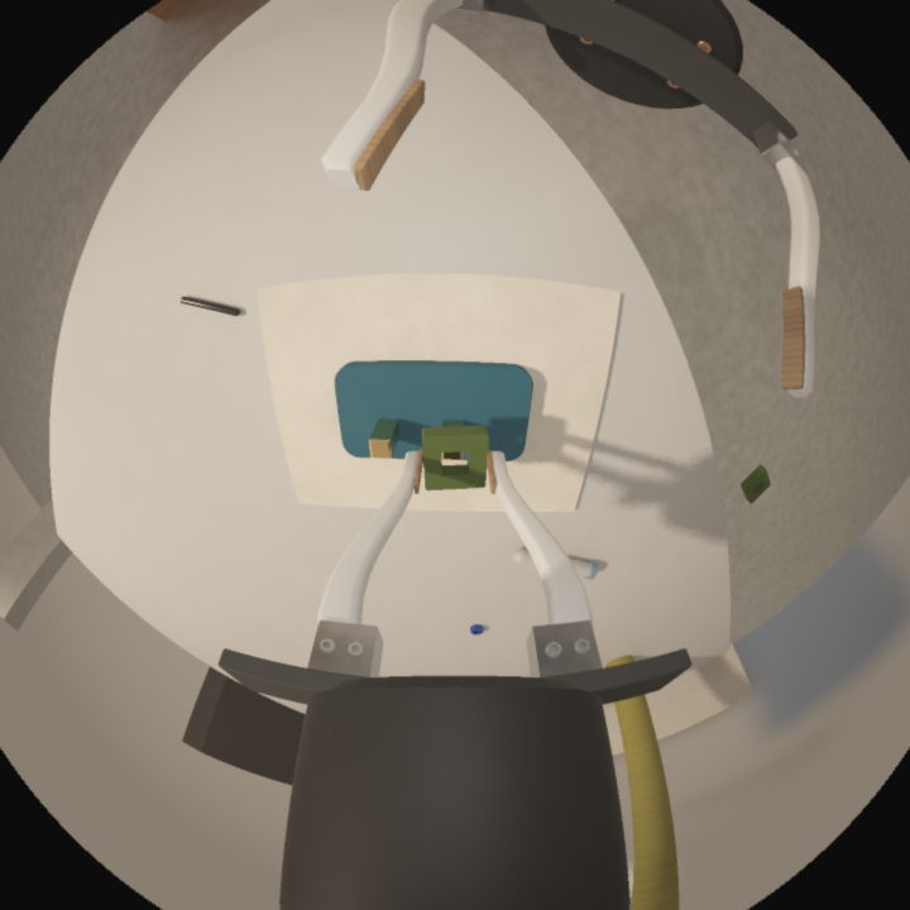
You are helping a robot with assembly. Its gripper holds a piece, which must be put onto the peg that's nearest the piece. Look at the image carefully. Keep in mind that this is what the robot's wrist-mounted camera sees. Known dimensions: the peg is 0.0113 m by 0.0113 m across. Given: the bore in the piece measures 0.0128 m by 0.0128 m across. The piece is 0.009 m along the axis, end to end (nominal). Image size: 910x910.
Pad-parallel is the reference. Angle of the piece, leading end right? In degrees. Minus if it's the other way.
-5
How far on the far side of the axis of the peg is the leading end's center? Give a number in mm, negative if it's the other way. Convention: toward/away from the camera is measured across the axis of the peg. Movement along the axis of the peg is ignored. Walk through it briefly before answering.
Leading end at (454, 453), peg at (452, 452)
Gap along the axis ≈ 3.8 mm
Pushed straight on, it lands at (454, 450)
Its miss has a component of 2.4 px closer to the camera
Scale that way ≈ 1.72 px/mm
Offset = 2.4 / 1.72 = 1.4 mm
Answer: -1.4
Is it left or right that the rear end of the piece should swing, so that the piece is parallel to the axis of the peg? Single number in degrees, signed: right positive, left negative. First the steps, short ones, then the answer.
Leading end at (454, 453)
10 mm back along its center line: (455, 464)
If it were straight, that would be at (453, 464)
The difference has a component of 1.9 px right
At about 2.15 px/mm, that's 1.9 / 2.15 = 0.9 mm
Its rear end leans asin(0.9 / 10) = 5° that way, so its leading end points left
Answer: -5
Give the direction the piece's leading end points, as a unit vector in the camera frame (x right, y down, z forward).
[-0.09, -0.52, 0.85]
